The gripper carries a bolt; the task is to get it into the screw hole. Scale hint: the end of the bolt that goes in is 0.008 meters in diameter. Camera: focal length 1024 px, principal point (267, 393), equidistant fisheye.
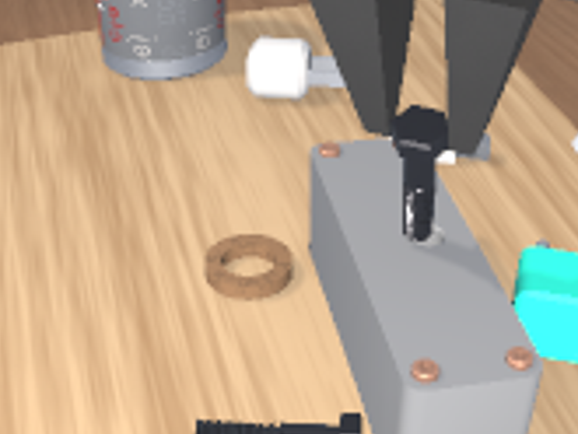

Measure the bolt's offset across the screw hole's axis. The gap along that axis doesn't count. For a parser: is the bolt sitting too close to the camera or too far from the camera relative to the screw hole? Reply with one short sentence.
It is too close to the camera.

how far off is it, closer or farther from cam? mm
closer, 4 mm

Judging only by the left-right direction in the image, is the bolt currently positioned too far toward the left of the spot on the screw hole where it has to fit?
Yes

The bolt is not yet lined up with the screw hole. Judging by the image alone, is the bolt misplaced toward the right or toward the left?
Toward the left

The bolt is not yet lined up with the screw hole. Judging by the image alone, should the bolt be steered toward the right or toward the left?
Toward the right

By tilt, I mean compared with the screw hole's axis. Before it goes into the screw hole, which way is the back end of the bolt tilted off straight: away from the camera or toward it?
The back end is tilted 19° toward the camera.

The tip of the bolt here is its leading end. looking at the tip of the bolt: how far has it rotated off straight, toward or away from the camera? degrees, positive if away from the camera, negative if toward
+19°
